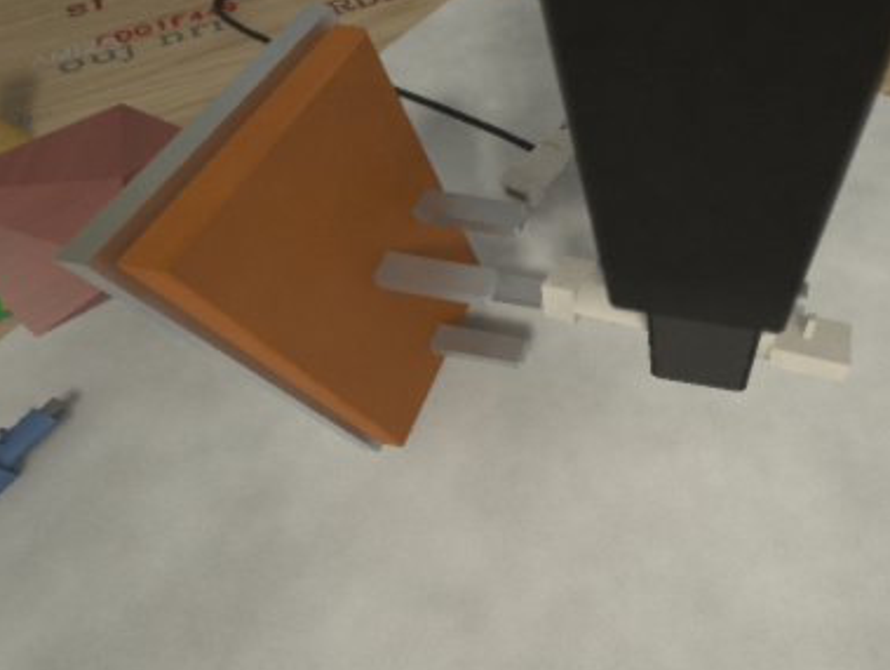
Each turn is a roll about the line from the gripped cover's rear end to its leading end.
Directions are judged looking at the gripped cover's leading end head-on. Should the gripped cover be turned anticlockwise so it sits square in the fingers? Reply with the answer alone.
No
